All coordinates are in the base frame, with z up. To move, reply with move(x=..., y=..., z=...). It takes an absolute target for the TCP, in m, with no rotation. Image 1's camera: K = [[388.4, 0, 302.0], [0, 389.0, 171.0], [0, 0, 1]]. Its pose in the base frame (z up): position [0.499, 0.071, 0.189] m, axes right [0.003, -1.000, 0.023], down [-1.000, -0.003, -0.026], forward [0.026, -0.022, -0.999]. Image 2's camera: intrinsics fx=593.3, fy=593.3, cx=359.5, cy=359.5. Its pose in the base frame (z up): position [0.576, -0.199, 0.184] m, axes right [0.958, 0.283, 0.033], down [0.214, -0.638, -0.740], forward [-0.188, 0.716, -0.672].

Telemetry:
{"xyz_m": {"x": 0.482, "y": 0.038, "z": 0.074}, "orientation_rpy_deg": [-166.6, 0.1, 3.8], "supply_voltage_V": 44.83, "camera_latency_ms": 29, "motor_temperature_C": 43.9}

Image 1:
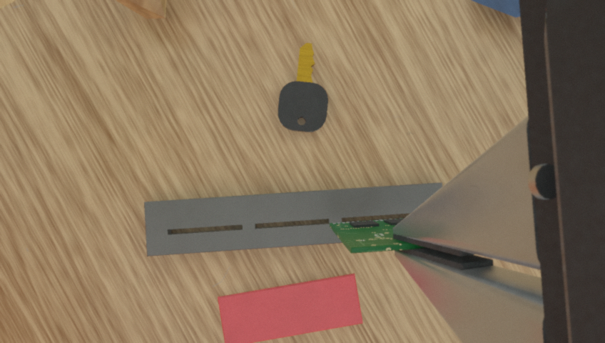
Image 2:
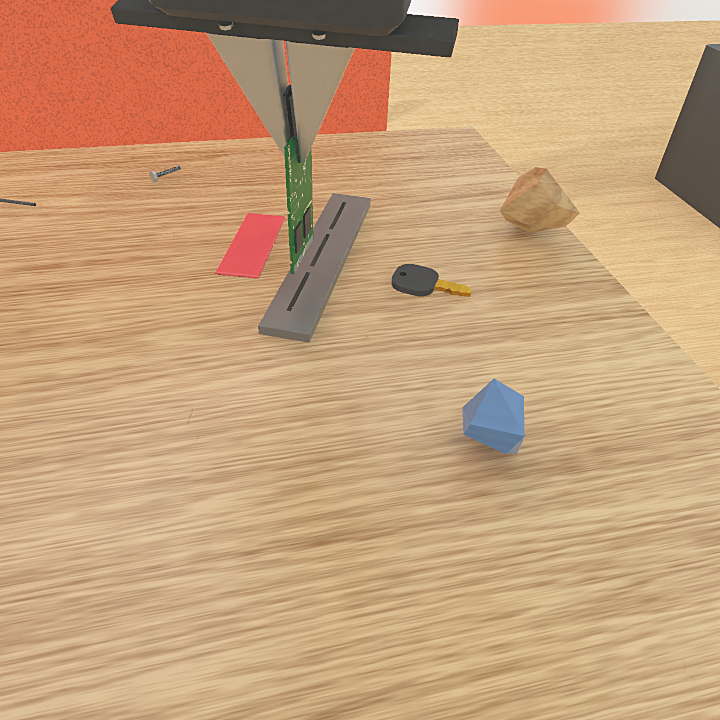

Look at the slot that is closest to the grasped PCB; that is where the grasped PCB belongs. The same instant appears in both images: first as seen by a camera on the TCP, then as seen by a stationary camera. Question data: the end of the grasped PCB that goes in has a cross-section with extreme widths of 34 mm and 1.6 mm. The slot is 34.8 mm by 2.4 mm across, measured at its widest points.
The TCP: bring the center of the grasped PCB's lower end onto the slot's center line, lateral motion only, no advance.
move(x=0.482, y=0.030, z=0.074)
